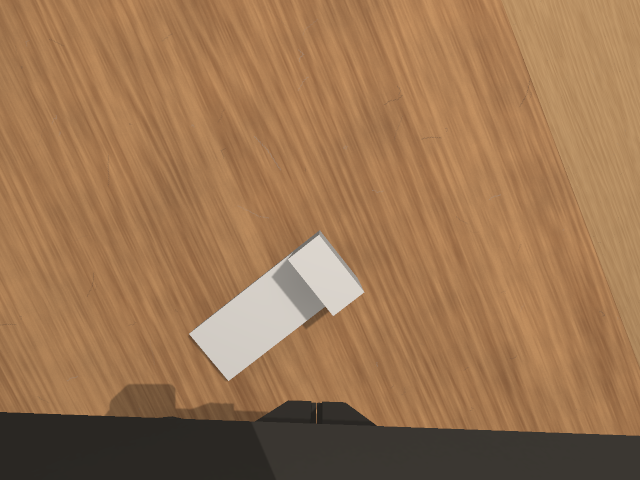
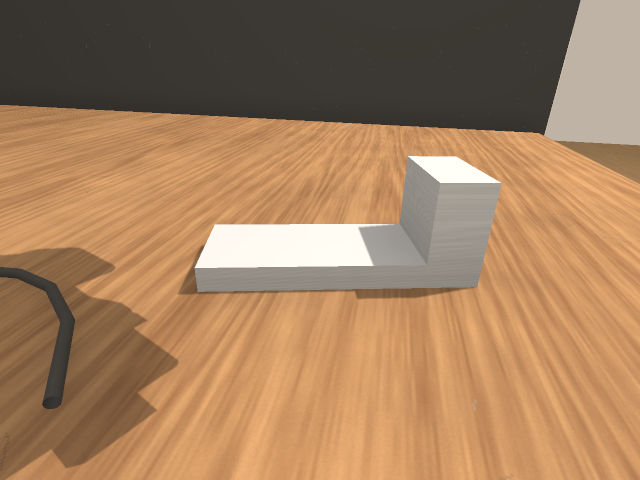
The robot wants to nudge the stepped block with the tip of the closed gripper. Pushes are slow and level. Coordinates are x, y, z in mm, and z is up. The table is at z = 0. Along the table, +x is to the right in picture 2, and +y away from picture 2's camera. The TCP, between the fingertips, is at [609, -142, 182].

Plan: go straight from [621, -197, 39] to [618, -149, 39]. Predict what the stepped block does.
It slides, and turns counterclockwise by about 10° (seen from above).
